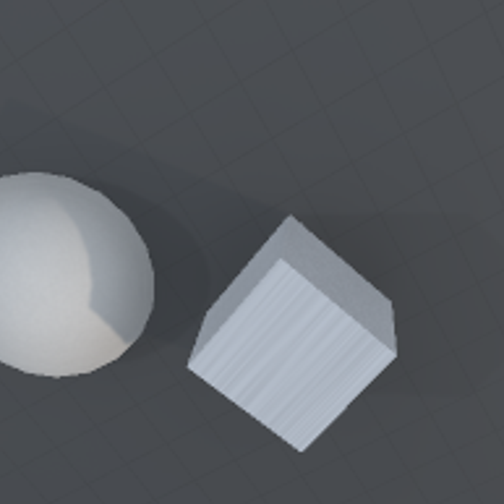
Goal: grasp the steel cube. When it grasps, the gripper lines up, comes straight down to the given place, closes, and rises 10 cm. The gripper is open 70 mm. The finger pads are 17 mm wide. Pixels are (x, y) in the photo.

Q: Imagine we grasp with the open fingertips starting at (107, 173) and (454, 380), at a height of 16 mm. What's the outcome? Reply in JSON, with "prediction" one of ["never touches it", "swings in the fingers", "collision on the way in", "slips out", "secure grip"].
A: {"prediction": "secure grip"}
